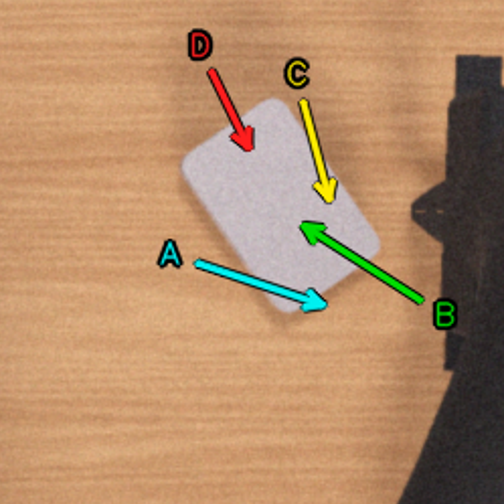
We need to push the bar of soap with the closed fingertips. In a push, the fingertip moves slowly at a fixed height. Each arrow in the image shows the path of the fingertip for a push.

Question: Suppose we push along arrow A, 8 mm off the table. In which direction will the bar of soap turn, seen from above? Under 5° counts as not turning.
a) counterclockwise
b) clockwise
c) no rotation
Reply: a
